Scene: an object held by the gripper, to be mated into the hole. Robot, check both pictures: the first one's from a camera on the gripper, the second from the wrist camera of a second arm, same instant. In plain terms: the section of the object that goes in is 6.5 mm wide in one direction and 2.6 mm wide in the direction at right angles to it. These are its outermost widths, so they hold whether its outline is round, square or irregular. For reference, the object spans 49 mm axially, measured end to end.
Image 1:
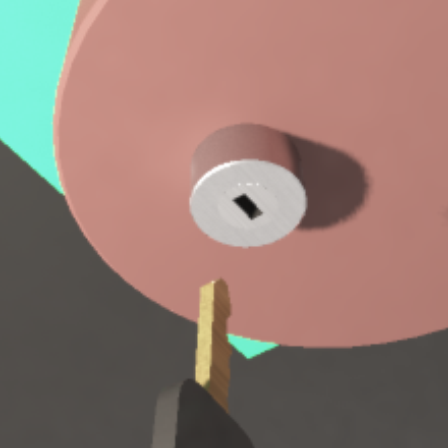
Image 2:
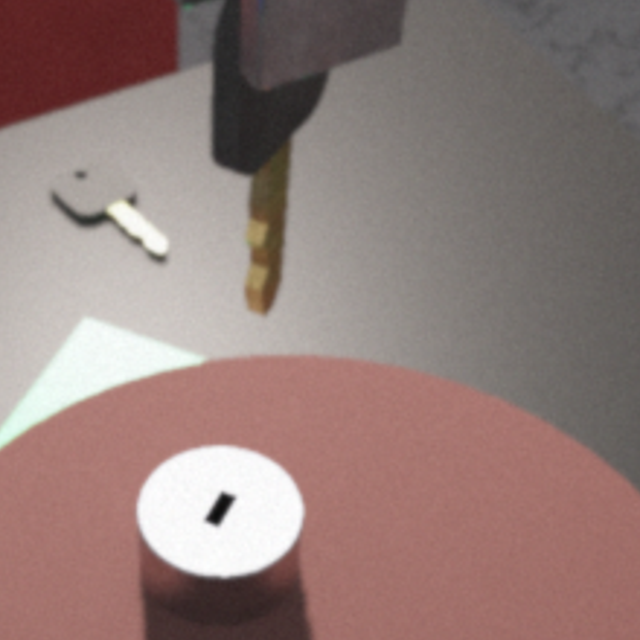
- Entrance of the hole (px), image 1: (248, 206)
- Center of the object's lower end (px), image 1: (218, 283)
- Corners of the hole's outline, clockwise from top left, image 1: (232, 199), (244, 192), (264, 213), (251, 220)
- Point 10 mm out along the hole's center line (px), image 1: (250, 240)
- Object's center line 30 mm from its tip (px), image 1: (211, 435)
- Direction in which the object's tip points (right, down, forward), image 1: [0.05, -0.60, 0.80]
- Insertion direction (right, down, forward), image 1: [0.01, -0.62, 0.78]
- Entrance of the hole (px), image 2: (220, 509)
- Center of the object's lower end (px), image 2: (260, 309)
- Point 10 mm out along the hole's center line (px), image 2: (221, 464)
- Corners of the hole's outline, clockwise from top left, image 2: (220, 488), (240, 495), (219, 530), (200, 522)
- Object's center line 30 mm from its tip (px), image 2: (272, 112)
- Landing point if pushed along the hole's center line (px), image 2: (252, 456)
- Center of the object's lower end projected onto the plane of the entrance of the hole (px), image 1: (216, 173)
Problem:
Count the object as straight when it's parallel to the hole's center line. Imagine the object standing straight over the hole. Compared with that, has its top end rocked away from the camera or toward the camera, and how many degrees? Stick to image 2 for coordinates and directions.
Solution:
Away from the camera, 3 degrees.
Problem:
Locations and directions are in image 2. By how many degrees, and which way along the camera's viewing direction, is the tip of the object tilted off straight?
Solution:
3° toward the camera
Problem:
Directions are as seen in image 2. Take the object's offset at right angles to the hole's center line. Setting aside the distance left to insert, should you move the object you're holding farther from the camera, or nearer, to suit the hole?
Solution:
Nearer
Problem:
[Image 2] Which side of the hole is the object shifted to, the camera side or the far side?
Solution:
The far side, 10.3 mm.
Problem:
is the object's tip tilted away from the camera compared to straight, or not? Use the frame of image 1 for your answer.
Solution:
yes
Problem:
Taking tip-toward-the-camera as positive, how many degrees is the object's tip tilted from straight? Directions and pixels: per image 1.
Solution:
-2 degrees
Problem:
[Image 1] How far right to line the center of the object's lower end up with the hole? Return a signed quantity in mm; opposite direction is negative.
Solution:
6.2
